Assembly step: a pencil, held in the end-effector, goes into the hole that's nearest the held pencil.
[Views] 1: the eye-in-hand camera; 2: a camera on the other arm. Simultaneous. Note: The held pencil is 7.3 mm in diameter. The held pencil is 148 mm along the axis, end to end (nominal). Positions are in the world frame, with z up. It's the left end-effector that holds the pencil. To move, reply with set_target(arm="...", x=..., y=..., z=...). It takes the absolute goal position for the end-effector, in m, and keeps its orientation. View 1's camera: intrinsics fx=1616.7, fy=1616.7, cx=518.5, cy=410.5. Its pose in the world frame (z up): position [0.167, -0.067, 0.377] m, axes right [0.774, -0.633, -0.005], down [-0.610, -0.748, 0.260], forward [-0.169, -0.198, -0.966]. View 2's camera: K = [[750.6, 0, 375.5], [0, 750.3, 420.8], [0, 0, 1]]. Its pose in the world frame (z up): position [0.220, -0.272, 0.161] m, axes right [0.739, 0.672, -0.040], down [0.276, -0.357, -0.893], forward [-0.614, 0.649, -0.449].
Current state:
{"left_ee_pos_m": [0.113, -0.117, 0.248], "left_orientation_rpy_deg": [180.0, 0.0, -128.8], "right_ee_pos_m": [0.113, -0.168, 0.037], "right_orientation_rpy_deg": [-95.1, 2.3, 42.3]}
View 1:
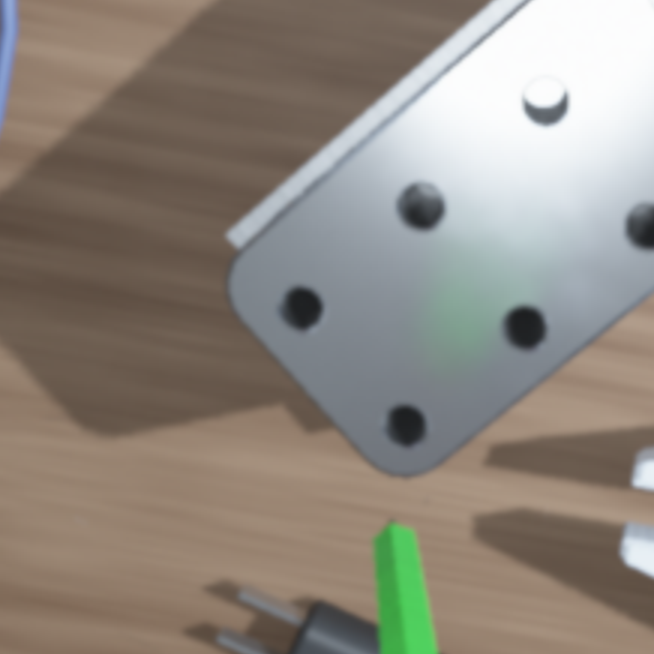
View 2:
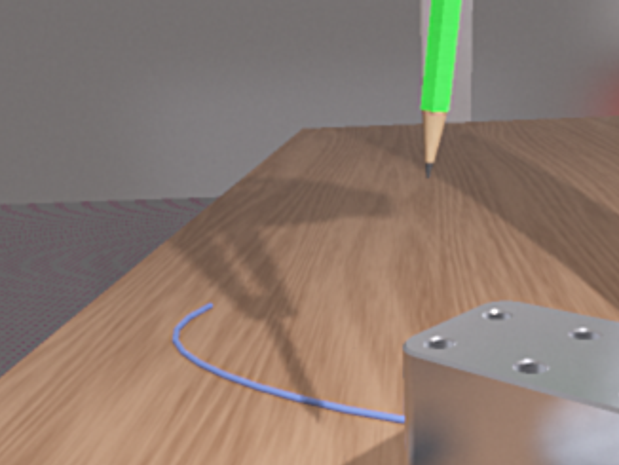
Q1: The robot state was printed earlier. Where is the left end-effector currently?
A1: [0.113, -0.117, 0.248]
